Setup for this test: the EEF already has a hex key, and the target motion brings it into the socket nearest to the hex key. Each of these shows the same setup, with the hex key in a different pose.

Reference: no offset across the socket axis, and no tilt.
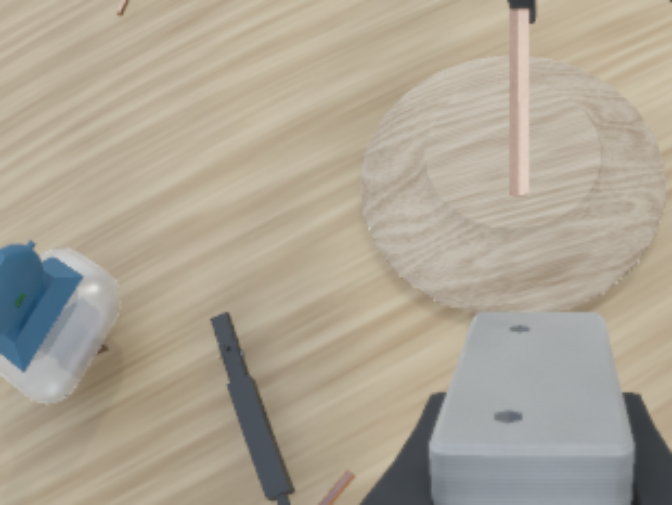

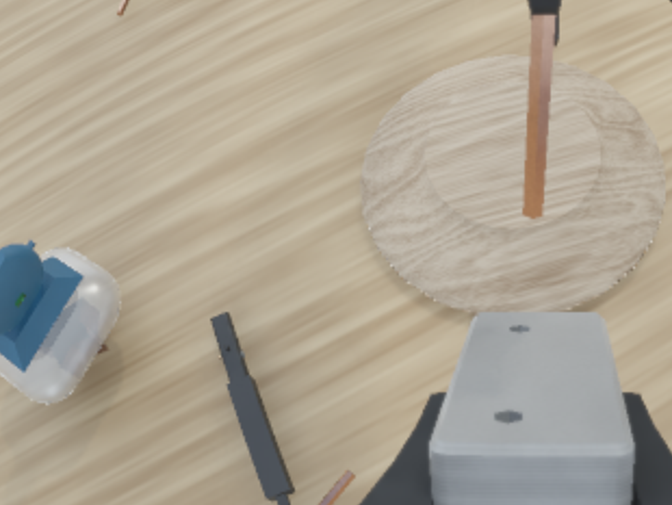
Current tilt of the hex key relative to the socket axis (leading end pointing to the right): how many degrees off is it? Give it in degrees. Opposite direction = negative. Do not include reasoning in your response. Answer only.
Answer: -2

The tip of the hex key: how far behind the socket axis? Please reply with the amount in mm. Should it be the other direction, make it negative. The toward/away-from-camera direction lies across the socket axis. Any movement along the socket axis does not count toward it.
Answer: -6

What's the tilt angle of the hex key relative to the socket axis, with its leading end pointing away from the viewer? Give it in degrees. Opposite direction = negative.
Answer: 27

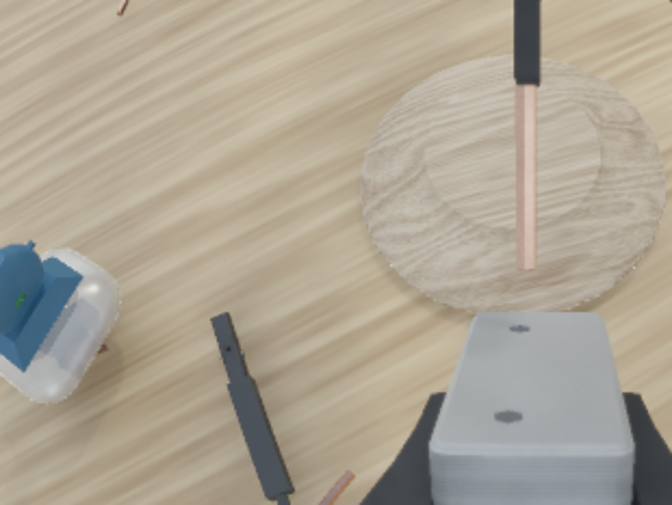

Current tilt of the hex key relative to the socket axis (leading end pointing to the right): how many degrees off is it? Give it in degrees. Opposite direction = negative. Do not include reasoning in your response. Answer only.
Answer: 0

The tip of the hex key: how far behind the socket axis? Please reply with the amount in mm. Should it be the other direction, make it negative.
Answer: 0

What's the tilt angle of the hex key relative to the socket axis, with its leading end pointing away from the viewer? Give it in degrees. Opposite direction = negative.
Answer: 0

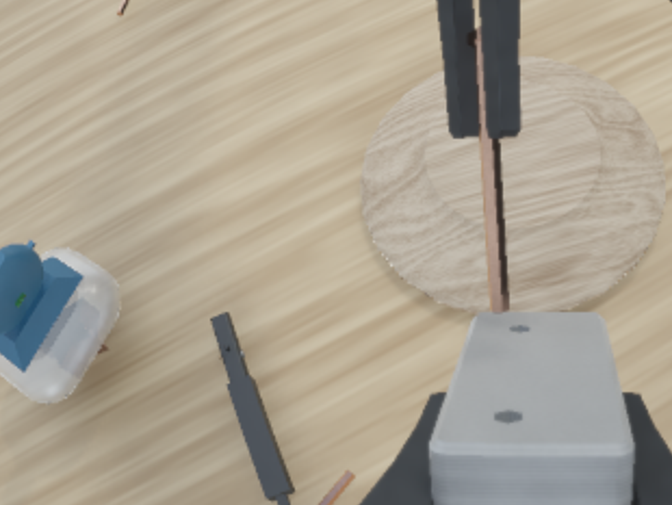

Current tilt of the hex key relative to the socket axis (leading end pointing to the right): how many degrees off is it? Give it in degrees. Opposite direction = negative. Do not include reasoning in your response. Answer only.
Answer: 3

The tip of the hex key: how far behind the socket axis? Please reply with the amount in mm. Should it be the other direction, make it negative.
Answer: 4

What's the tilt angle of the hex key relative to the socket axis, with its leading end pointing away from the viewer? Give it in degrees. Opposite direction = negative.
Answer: -1

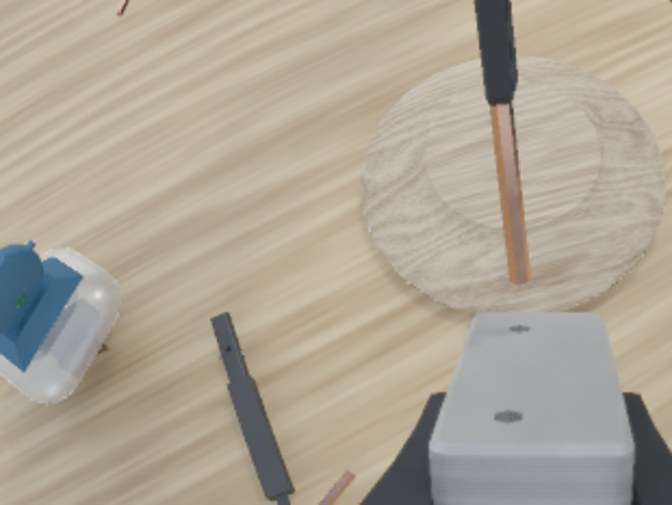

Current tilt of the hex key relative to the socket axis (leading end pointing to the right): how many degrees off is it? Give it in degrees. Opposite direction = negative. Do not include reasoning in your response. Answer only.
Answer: 6

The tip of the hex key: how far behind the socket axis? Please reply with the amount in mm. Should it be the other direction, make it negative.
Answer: -3

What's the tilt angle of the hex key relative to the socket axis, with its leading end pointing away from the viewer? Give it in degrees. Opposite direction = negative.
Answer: 9

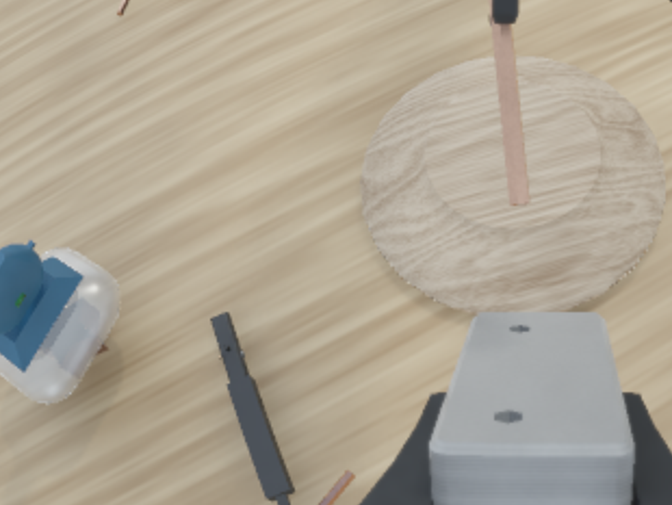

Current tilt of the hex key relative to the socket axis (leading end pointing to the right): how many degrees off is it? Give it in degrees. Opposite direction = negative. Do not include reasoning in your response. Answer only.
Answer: 6

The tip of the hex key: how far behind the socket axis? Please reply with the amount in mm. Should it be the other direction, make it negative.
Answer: -2

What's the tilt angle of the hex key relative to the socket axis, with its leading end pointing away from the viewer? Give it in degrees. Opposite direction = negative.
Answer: -8

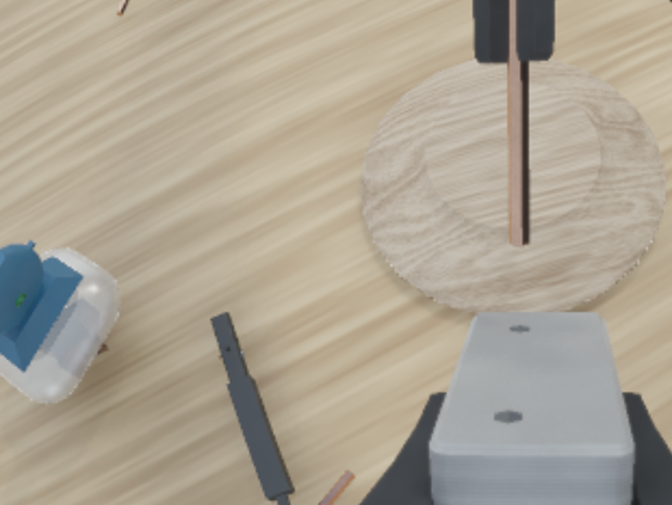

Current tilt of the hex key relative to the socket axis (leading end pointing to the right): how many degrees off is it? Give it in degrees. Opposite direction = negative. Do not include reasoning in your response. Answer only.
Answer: 0

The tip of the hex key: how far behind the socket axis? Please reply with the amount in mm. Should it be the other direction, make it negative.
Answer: 0

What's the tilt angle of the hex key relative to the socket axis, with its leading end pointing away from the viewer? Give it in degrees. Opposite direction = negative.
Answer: 0

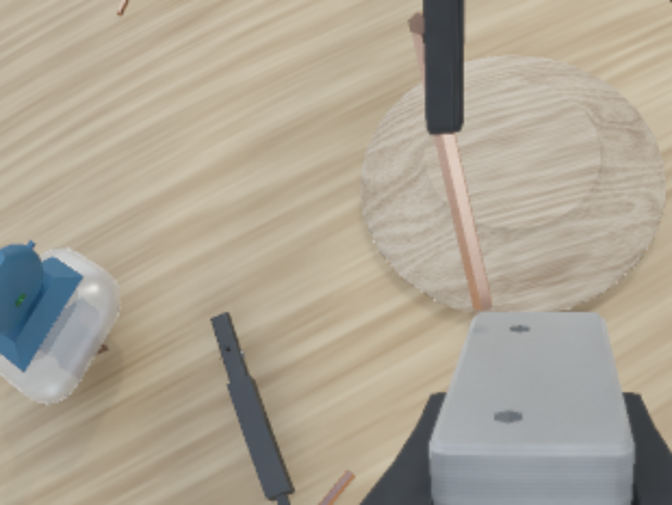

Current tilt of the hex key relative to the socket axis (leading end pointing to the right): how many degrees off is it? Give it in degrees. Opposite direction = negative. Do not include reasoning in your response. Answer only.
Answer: 11

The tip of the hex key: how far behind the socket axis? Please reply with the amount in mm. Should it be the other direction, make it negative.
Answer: -1

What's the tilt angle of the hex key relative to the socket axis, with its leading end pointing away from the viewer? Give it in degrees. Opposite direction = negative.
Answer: 7
